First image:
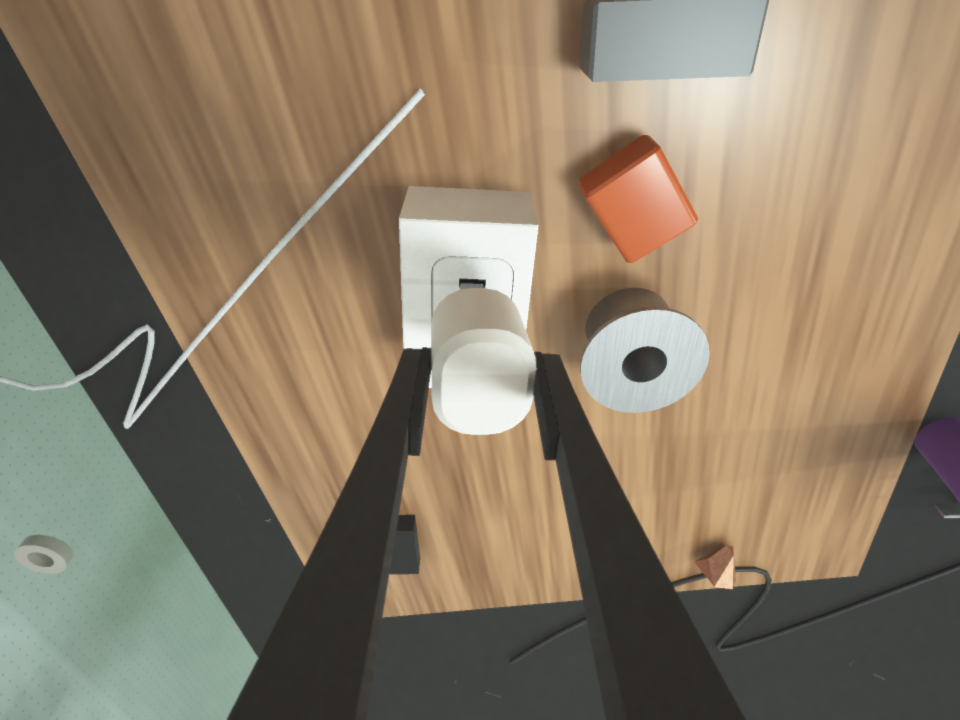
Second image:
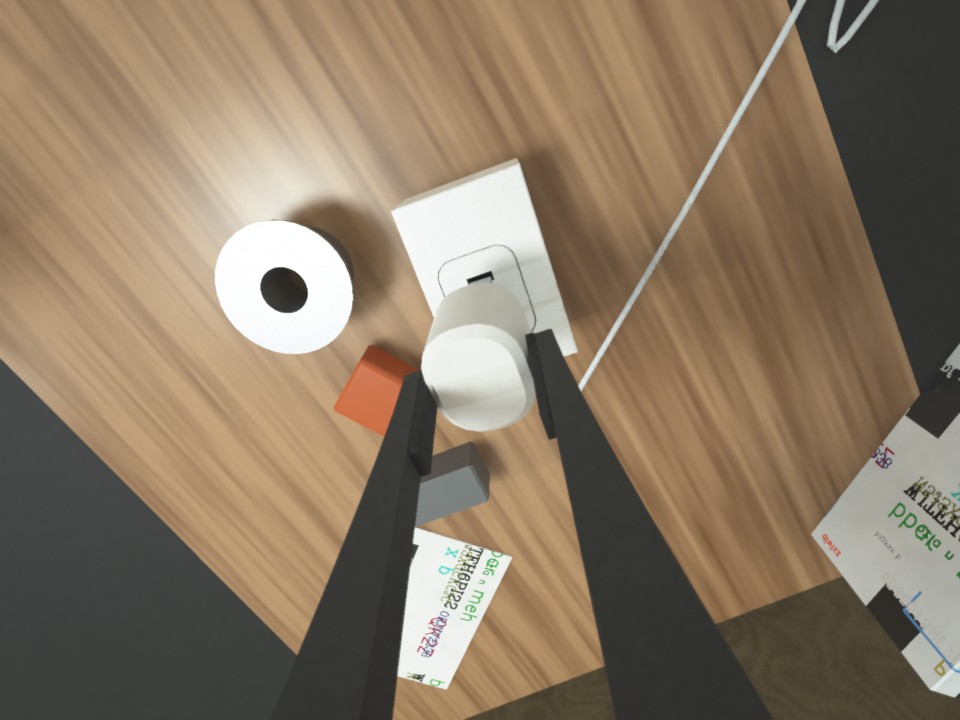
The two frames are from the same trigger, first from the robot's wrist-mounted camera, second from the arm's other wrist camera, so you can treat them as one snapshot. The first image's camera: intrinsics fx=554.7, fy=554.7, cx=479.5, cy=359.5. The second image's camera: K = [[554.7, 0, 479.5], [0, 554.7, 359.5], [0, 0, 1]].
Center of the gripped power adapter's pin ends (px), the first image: (470, 306)
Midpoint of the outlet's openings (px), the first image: (471, 303)
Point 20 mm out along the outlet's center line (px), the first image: (470, 341)
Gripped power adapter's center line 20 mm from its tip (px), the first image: (475, 338)
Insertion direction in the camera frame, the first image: [0.00, -0.58, 0.81]
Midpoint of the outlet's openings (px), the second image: (487, 299)
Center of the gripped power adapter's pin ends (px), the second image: (488, 301)
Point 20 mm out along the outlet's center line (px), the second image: (486, 322)
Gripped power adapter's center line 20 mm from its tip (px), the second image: (484, 333)
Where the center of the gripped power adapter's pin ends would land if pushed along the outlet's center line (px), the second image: (488, 299)
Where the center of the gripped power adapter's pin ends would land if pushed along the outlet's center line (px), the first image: (470, 303)
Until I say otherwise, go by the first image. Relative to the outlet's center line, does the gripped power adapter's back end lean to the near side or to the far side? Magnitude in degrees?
6° to the near side
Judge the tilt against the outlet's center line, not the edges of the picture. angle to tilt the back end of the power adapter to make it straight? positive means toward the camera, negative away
-6°
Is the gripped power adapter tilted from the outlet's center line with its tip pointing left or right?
Left
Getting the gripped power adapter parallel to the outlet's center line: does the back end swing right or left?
Left
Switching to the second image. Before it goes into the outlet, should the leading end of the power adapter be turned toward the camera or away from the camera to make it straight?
away
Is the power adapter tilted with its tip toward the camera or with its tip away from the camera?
It's tilted 7° with its tip toward the camera.
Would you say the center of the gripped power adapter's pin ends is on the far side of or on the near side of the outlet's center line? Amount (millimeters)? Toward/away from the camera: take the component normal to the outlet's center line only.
0.1 mm to the near side
